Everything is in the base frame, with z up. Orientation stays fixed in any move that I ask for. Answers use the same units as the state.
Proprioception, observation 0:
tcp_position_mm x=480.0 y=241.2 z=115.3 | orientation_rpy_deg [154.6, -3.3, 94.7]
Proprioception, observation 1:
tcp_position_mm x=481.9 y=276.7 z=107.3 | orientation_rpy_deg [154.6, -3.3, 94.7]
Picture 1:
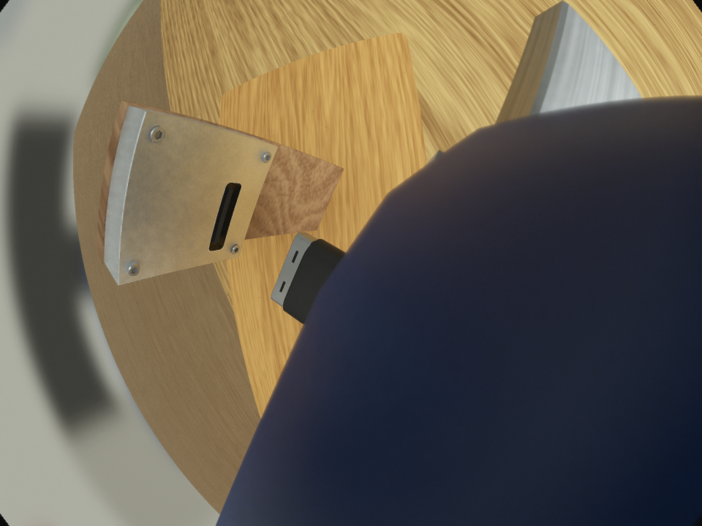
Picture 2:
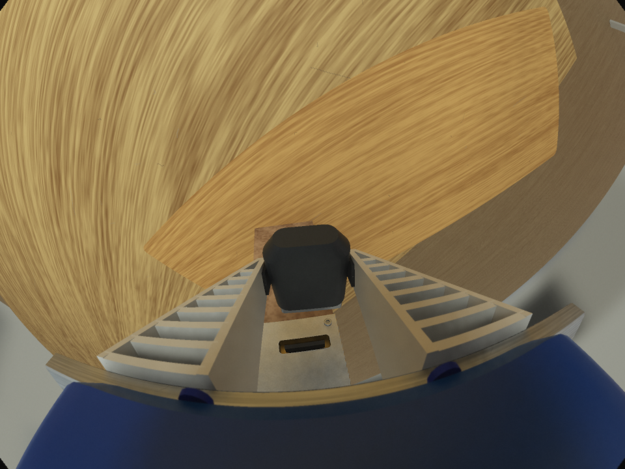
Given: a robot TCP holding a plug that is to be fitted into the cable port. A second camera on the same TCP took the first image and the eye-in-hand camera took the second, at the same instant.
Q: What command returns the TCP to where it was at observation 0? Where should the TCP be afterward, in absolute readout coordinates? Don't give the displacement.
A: x=480.0 y=241.2 z=115.3
